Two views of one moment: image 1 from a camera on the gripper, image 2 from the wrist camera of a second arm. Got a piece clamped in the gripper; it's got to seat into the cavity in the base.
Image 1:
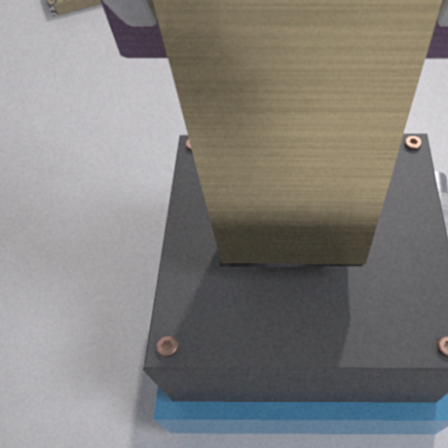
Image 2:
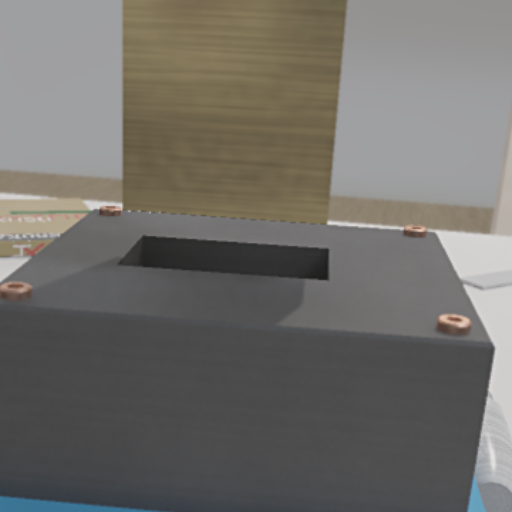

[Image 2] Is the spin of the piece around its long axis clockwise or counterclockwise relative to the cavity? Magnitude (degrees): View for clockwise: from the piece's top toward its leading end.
1° clockwise
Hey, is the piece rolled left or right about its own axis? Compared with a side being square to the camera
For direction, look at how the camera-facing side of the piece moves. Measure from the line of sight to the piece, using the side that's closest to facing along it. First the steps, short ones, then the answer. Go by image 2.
Across its leading end, its midline runs from (135, 199) to (328, 212)
Square to the camera, that would run from (133, 201) to (328, 210)
So it's rolled about 6° left
=> left
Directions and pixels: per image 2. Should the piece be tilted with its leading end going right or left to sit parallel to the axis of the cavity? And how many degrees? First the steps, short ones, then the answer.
Leading end at (230, 205)
30 mm back along its center line: (239, 24)
If it were straight, that would be at (239, 24)
The difference has a component of 0.0 px right
At about 6.03 px/mm, that's 0.0 / 6.03 = 0.0 mm
Its top leans asin(0.0 / 30) = 0° that way
=> 0°
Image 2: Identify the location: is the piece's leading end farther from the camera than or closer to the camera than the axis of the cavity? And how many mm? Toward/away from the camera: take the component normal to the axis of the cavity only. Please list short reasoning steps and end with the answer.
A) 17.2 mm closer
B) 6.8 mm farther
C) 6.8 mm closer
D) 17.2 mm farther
Image 2: leading end at (230, 205), cavity at (228, 256)
Image 1: leading end at (293, 227), cavity at (291, 228)
Let g be the gap along the axis, d the offset away from image 2's camera, and s the offset to the right in image 2
s ≈ -0.1 mm
In image 2 it looks 8.9 mm out along the axis: 0.97 g + 0.24 d = 8.9
In image 1 it looks 0.3 mm out along the axis: 0.55 g + 0.83 d + 0.08 s = 0.3
Solving: g = 10.9 mm, d = -6.8 mm
=> C
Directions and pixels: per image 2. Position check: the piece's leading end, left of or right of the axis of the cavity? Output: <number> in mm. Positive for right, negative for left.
-0.1
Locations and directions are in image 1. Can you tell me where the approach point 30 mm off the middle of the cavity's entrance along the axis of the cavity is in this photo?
(291, 153)
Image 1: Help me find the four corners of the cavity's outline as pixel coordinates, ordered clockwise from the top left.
(225, 193), (356, 193), (363, 266), (219, 266)
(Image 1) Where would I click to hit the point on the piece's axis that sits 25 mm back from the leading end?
(294, 159)
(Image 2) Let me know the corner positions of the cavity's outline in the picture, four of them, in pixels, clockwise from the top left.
(142, 235), (329, 248), (329, 280), (116, 265)
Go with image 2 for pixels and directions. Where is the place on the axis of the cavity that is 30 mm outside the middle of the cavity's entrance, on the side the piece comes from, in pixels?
(236, 91)
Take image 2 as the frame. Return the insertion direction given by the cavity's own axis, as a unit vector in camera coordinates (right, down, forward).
[-0.05, 0.92, 0.38]
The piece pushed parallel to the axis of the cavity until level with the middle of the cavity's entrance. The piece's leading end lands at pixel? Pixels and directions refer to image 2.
(228, 265)
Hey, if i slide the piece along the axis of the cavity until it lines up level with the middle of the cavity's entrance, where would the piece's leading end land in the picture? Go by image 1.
(293, 249)
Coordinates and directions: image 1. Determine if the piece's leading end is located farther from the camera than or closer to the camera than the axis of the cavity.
closer
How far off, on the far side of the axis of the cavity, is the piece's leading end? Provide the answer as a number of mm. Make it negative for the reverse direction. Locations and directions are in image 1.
-6.9
